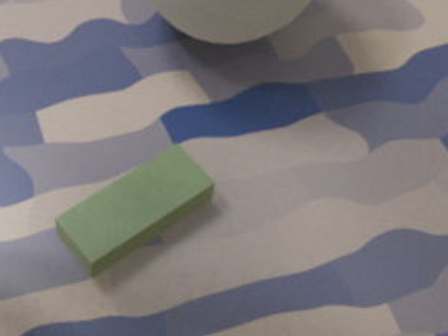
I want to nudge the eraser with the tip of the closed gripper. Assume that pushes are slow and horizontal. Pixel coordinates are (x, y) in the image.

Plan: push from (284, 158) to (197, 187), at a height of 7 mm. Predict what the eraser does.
It slides along with almost no turn.
